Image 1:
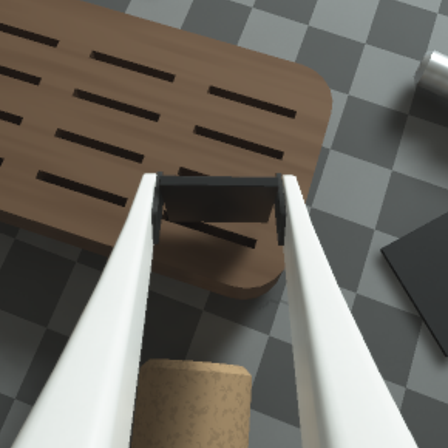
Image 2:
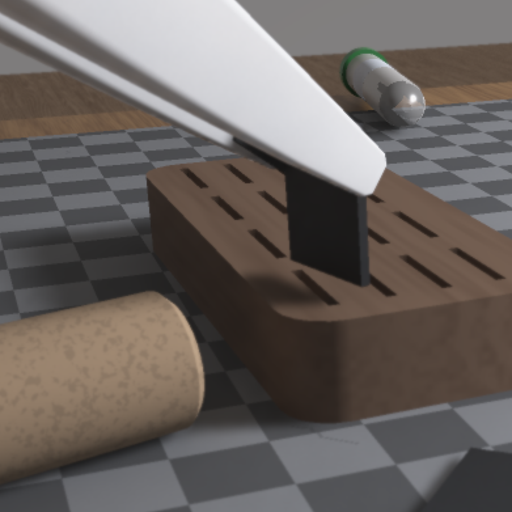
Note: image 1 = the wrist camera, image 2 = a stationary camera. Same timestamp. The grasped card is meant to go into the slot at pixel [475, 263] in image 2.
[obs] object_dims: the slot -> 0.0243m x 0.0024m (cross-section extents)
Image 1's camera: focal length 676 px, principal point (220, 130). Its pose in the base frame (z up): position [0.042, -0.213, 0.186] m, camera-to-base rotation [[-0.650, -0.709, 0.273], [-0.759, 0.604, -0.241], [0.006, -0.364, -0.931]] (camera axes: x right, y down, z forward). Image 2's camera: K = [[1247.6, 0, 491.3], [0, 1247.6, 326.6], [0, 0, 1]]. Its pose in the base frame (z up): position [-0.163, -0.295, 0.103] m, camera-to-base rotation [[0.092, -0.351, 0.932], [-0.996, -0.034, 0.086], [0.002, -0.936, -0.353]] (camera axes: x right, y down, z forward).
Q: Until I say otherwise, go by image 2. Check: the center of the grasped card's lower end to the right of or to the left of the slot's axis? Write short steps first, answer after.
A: Bottom at (329, 272), slot at (475, 263)
Gap along the axis ≈ 3.1 mm
Pushed straight in, it lands at (329, 287)
Its miss has a component of 146.6 px to the left
Scale that way ≈ 4.8 px/mm
Offset = 146.6 / 4.8 = 30.5 mm
Answer: left

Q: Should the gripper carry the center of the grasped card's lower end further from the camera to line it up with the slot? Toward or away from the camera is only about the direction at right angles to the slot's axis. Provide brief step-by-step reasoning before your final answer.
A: Image 2: bottom at (329, 272), slot at (475, 263)
Image 1: bottom at (218, 218), slot at (251, 102)
Let g be the gap along the axis, d the offset away from image 2's camera, and s the offset to the right in image 2
s ≈ -30.5 mm
In image 2 it looks -1.9 mm out along the axis: 0.95 g + 0.3 d + 0.02 s = -1.9
In image 1 it looks -4.7 mm across the axis (right is positive): -0.84 d + 0.54 s = -4.7
Solving: g = 3.1 mm, d = -14.0 mm
Answer: yes

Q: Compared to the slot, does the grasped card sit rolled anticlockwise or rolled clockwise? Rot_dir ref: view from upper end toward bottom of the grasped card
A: anticlockwise
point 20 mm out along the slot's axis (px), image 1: (255, 68)
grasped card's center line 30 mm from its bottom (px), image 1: (219, 183)
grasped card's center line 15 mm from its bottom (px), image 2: (325, 200)
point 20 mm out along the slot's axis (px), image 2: (475, 171)
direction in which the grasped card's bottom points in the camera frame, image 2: [0.01, 0.93, 0.36]
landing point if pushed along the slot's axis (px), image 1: (218, 221)
